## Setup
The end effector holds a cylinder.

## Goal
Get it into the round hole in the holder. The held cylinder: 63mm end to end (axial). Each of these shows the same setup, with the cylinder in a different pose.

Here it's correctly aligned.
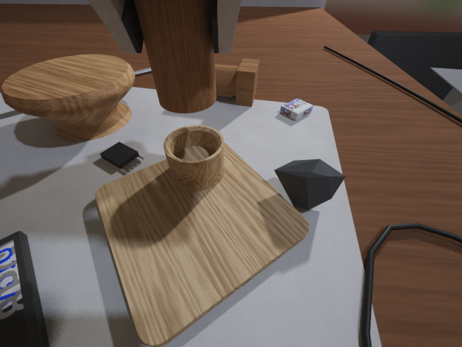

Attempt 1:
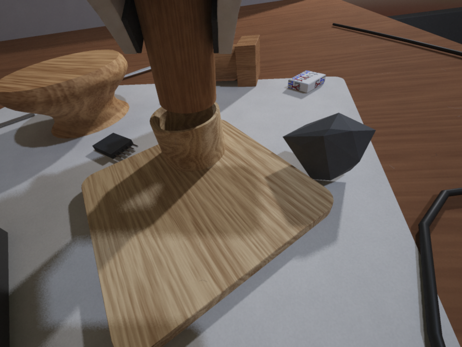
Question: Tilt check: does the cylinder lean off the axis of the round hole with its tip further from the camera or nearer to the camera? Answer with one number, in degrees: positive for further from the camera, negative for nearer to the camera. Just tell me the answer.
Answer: 4

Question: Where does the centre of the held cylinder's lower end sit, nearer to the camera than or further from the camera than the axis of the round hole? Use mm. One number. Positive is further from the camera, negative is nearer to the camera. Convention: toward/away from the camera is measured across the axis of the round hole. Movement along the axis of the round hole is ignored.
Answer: 2.3

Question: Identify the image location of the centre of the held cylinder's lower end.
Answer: (188, 98)

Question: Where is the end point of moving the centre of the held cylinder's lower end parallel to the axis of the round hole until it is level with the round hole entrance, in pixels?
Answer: (190, 109)

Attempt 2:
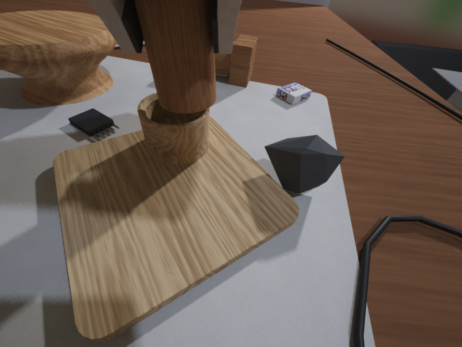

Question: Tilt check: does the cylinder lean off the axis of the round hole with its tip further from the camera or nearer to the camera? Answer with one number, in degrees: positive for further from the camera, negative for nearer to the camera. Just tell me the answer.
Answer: -1

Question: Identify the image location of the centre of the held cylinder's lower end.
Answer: (188, 98)

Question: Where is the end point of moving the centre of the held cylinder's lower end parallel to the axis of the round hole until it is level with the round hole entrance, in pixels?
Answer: (188, 106)

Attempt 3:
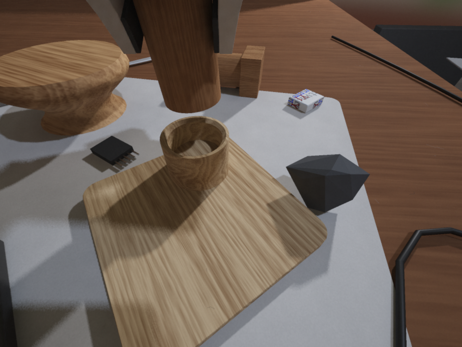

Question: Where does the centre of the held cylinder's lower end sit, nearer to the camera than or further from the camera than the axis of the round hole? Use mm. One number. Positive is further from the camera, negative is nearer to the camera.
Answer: 11.1

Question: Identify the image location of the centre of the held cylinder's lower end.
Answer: (193, 97)

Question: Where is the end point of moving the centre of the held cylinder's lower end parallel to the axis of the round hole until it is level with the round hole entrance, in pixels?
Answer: (196, 123)

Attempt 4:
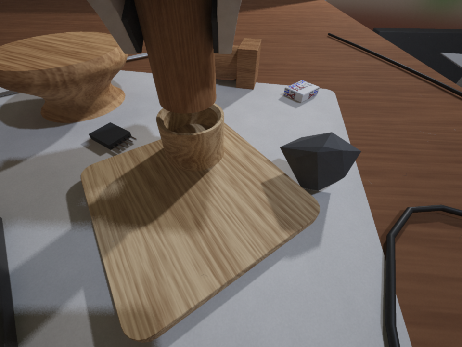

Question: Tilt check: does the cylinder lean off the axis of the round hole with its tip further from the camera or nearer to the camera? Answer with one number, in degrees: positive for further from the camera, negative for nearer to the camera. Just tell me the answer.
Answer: 0

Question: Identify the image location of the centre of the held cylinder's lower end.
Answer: (188, 98)

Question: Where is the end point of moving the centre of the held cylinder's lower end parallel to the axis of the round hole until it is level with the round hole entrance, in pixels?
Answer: (190, 115)

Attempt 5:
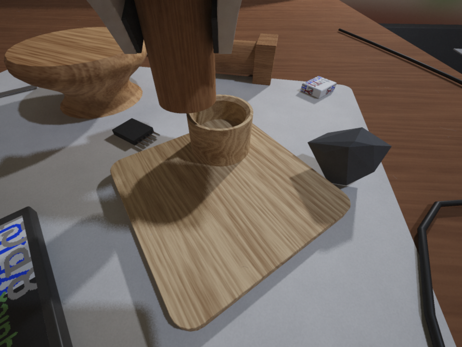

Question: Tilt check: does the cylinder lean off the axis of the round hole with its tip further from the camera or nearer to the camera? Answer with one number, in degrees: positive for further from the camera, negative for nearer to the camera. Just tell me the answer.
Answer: -2

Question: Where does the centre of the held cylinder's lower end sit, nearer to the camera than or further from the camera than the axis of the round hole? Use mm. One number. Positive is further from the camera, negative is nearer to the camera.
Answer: -1.5

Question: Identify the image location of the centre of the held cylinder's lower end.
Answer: (187, 99)

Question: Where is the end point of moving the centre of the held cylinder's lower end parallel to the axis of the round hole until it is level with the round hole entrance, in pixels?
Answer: (189, 113)

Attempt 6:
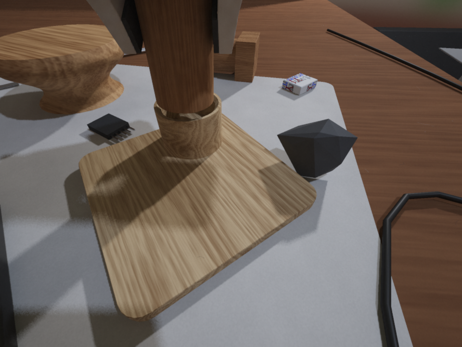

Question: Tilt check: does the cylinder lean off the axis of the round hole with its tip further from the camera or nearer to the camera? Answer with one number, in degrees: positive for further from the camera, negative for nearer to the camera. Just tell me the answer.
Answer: 1

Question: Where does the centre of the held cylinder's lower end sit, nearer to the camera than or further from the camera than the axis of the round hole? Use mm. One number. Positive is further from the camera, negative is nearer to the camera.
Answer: -5.4

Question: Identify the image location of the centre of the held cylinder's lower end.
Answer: (185, 98)

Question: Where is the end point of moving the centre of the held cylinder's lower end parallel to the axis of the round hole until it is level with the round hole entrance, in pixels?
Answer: (186, 107)
